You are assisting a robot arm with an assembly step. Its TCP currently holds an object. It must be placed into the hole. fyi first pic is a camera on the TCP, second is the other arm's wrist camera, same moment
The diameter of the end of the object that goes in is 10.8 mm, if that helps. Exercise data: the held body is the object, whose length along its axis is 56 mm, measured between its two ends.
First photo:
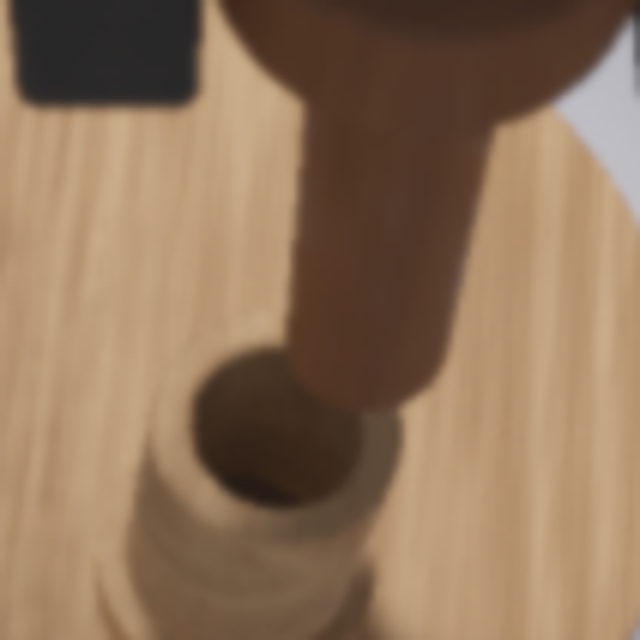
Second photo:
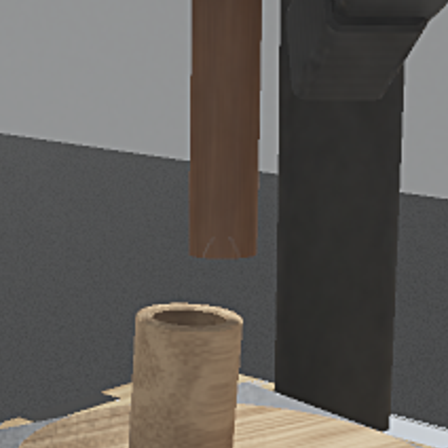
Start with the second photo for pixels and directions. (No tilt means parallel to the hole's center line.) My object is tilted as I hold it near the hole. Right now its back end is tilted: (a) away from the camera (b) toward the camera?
a

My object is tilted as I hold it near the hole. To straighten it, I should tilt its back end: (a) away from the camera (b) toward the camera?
b

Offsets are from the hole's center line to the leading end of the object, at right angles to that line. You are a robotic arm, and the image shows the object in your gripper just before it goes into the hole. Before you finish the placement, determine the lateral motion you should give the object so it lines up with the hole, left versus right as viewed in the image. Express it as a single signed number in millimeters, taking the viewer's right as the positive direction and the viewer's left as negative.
-5 mm

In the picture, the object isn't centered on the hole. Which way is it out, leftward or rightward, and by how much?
Rightward, 5 mm

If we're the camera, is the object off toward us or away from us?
toward us

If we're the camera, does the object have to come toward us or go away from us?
away from us

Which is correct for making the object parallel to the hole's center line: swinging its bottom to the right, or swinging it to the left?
left
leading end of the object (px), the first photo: (367, 336)
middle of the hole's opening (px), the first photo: (277, 425)
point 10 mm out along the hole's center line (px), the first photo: (295, 367)
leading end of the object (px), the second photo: (222, 253)
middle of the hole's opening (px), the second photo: (189, 315)
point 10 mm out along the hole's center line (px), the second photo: (193, 256)
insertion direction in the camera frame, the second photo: [-0.01, 0.95, 0.30]
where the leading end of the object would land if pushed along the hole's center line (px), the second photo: (217, 320)
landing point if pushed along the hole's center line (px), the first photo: (343, 402)

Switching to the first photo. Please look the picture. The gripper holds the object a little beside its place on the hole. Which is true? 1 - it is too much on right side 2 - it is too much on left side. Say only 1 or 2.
1

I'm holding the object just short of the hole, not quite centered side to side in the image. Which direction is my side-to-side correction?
Leftward.

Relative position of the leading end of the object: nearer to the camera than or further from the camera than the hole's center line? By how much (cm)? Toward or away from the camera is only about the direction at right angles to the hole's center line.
0.3 cm further
